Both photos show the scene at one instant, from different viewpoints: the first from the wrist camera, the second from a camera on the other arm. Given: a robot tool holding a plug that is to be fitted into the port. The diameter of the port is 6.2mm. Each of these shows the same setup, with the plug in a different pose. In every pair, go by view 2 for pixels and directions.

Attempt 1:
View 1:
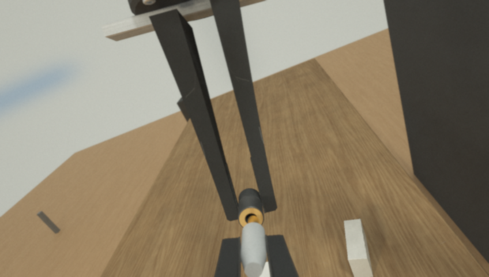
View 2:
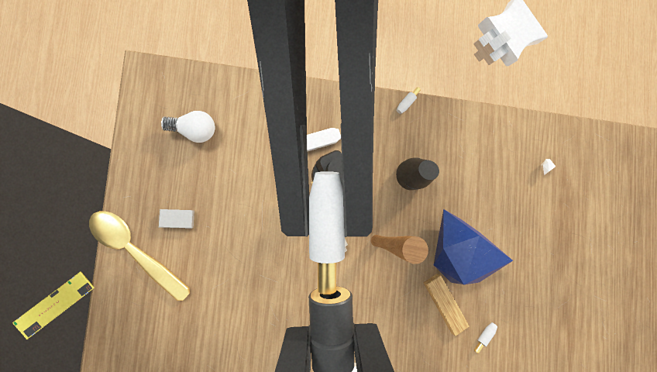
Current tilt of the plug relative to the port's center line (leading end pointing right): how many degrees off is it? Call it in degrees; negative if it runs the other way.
-2
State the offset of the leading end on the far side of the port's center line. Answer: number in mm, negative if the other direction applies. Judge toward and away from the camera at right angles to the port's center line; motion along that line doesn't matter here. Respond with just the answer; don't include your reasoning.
0.8
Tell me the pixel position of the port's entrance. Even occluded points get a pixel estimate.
x=330, y=294
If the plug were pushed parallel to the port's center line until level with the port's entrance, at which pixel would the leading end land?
x=326, y=293
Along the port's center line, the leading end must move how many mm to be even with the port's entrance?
0.2 mm

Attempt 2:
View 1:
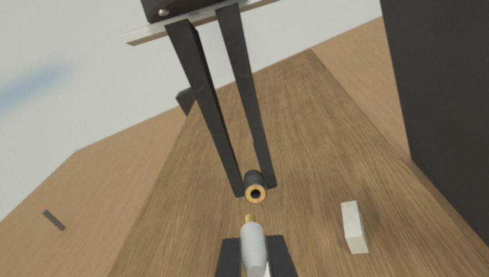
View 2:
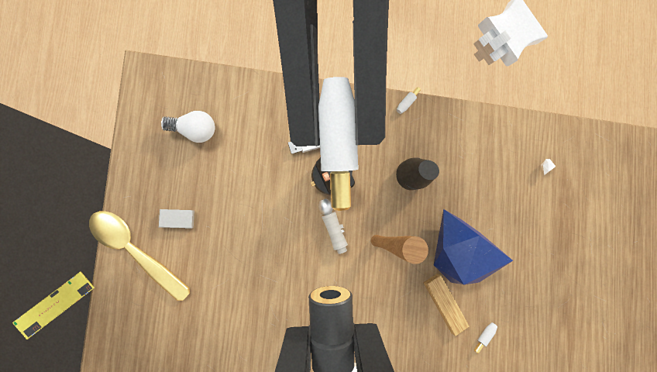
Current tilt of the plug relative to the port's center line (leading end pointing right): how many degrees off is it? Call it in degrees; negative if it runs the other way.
0
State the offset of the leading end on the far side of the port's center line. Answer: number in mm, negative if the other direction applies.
-0.9
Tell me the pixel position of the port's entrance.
x=330, y=294
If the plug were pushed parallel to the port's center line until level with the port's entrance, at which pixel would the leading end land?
x=344, y=295
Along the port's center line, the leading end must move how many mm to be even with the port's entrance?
25.4 mm

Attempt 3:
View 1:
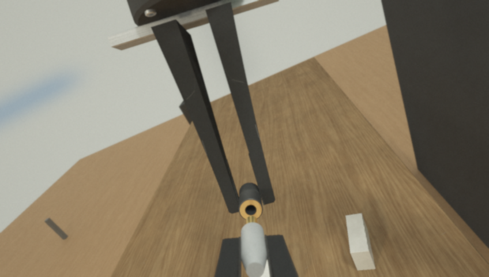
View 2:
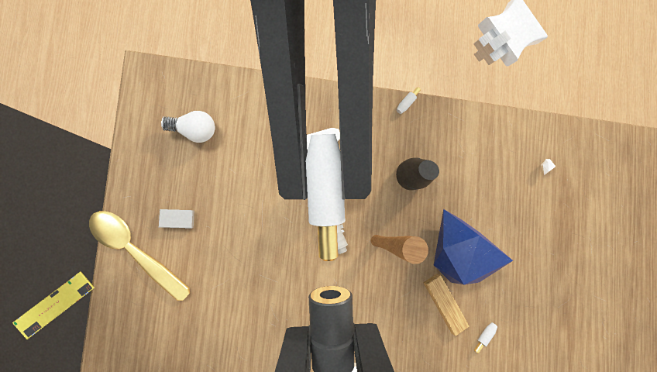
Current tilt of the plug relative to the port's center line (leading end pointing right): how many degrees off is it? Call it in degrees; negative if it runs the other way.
0
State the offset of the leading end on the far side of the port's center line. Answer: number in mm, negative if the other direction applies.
-0.3
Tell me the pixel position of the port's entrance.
x=330, y=294
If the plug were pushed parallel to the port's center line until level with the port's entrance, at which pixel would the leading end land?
x=330, y=294
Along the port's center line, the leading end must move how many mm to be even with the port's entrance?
10.9 mm
